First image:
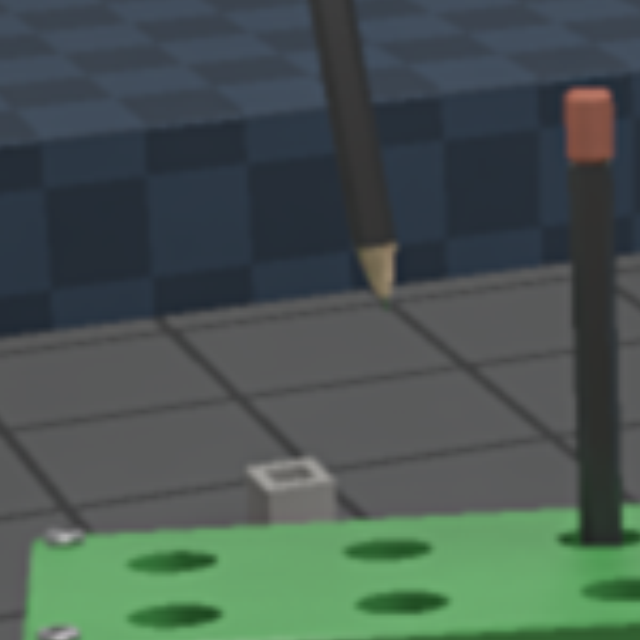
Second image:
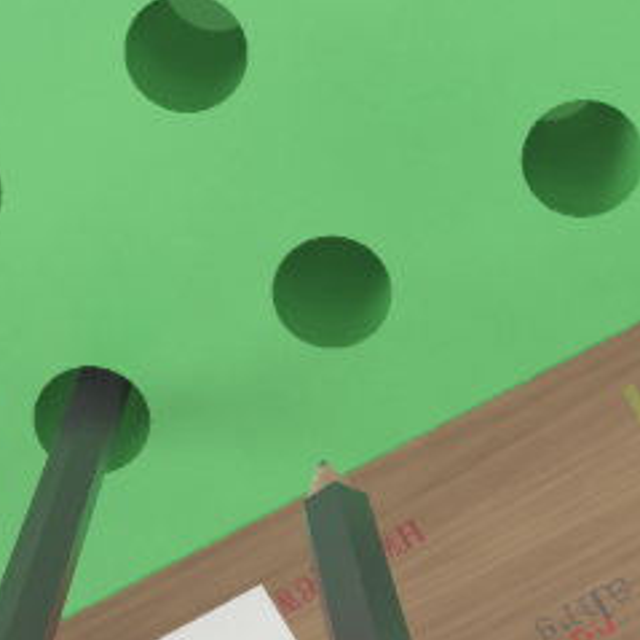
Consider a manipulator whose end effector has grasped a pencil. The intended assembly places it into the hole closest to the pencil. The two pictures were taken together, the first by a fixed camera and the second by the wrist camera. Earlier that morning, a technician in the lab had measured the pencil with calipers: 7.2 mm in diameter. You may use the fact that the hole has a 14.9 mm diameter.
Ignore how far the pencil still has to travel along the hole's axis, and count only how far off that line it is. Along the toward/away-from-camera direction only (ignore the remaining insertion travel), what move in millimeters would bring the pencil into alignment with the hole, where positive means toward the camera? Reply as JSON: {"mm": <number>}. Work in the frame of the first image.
{"mm": 2.8}
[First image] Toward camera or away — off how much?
2.8 mm away from the camera.
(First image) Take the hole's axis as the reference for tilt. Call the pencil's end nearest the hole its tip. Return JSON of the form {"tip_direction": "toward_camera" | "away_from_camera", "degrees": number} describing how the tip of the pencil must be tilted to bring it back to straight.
{"tip_direction": "away_from_camera", "degrees": 4}
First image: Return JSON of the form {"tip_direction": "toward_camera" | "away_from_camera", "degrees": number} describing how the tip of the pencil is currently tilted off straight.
{"tip_direction": "toward_camera", "degrees": 4}
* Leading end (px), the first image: (386, 311)
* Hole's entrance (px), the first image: (387, 550)
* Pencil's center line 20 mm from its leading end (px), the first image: (364, 188)
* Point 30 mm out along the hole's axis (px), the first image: (380, 368)
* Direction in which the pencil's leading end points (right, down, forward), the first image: [0.17, 0.97, 0.18]
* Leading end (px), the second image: (322, 463)
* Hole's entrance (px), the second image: (331, 292)
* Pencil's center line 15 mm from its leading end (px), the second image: (341, 536)
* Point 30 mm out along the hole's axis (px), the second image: (325, 398)
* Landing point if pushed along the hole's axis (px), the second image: (331, 316)
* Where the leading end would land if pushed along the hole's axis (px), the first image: (396, 545)
